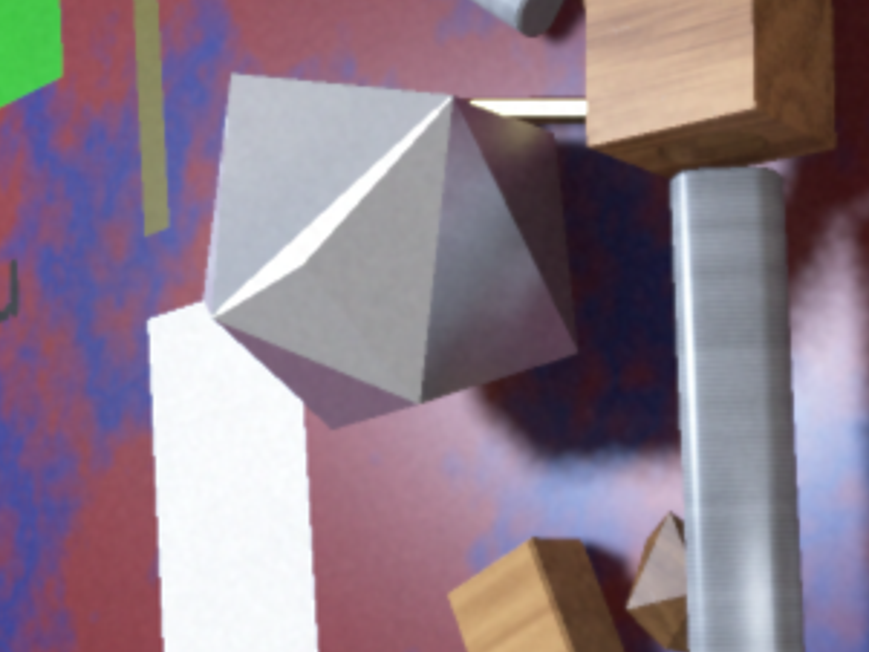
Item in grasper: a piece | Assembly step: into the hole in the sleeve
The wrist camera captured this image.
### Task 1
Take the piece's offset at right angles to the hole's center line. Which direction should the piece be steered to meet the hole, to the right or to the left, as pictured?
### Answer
It should be steered to the left.
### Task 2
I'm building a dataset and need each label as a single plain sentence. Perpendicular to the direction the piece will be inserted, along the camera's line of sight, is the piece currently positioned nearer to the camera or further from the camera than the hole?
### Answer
It is positioned further from the camera.
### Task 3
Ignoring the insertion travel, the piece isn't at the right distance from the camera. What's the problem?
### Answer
It's too far from the camera.
